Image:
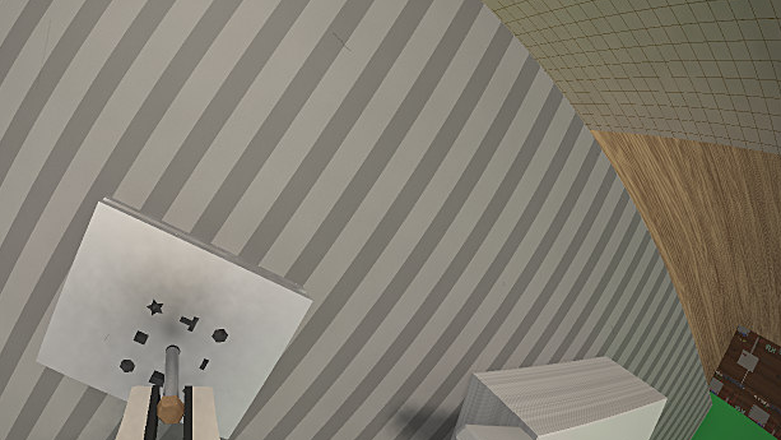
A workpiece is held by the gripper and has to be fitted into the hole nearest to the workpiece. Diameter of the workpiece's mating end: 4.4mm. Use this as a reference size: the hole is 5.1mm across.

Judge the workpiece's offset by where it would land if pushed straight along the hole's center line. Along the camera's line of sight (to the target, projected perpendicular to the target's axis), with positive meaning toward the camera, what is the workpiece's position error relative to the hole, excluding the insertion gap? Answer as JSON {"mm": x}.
{"mm": 3.5}
